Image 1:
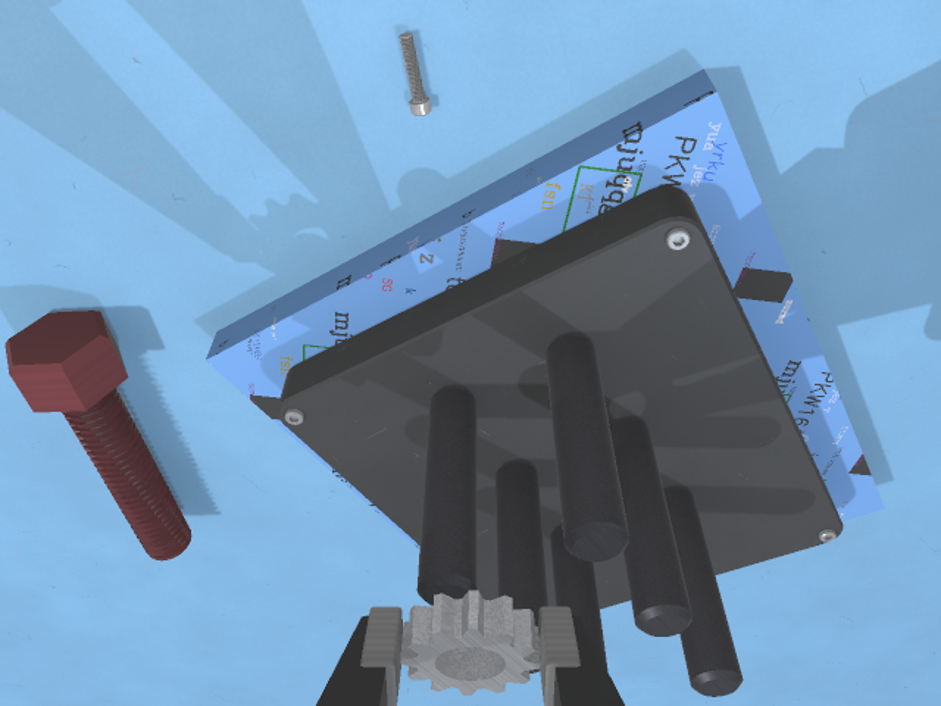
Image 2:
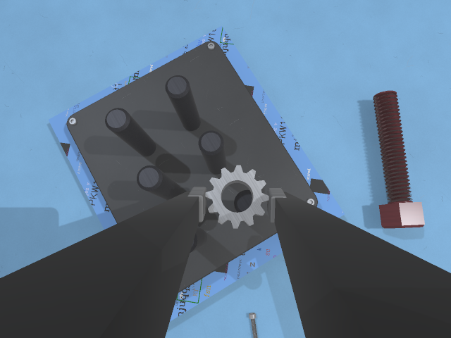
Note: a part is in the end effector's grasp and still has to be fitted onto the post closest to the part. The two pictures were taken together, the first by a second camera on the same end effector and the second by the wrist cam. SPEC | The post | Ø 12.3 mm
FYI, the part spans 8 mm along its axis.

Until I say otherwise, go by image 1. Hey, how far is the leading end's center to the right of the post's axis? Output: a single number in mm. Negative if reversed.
4.9
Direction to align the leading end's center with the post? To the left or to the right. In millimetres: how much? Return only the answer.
Left, 4.9 mm
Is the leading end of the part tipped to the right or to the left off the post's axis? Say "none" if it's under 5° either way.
none
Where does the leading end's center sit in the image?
[470, 626]
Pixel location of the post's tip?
[446, 596]
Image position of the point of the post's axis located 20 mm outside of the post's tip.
[443, 695]
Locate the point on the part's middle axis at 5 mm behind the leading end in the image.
[470, 650]
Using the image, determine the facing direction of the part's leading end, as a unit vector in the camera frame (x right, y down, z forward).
[0.01, -0.66, 0.75]
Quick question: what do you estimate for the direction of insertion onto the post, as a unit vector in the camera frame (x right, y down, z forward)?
[0.01, -0.66, 0.75]
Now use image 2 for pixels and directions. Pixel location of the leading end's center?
[236, 198]
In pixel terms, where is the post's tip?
[247, 202]
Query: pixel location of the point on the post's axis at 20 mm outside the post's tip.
[249, 198]
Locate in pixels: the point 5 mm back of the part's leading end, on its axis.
[237, 196]
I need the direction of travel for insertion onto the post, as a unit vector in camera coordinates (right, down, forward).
[0.02, 0.18, 0.98]
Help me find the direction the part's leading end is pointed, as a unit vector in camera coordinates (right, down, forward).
[0.01, 0.18, 0.98]
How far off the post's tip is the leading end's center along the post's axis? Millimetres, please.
5.6 mm
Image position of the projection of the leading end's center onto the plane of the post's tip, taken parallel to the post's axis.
[236, 199]
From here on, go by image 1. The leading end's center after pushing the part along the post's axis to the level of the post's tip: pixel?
[470, 601]
